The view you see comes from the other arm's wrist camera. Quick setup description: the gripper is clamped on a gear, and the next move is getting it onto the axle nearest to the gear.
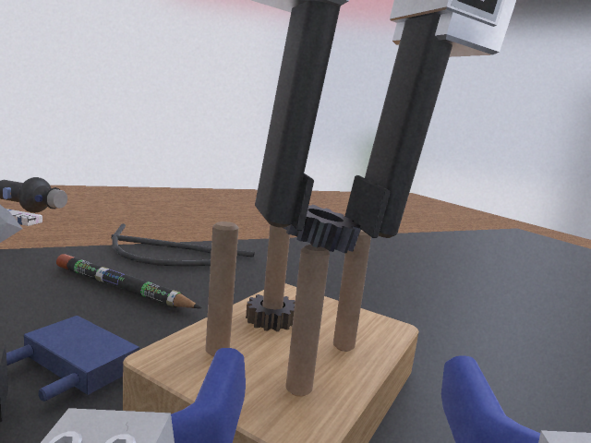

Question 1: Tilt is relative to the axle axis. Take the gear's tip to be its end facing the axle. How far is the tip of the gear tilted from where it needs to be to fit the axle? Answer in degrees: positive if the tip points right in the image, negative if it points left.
-11.0°
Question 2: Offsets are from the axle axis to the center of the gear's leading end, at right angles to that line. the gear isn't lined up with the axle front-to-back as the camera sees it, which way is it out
back, away from the camera
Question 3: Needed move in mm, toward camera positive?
2 mm
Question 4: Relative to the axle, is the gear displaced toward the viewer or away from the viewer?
Away from the viewer
